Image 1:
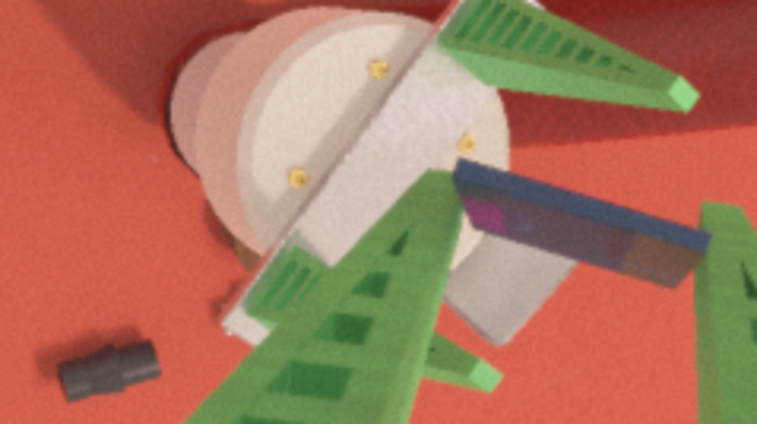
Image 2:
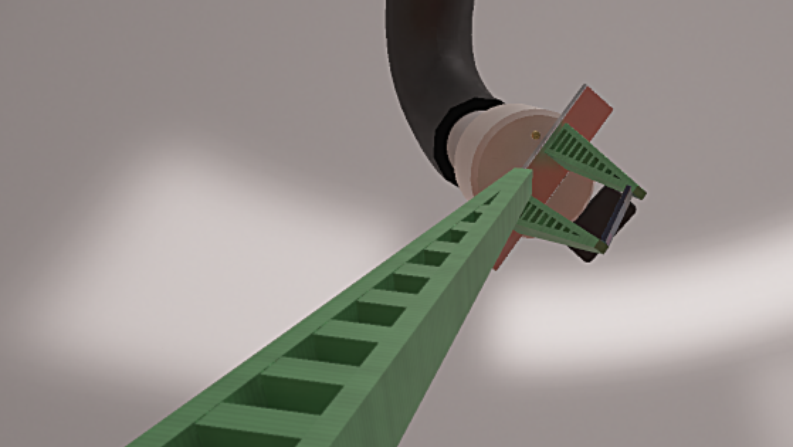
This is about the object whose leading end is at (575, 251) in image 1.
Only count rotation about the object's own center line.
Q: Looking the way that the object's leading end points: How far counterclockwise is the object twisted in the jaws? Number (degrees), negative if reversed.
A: -10

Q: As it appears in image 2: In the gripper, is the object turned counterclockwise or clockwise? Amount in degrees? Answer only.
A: counterclockwise, 10°
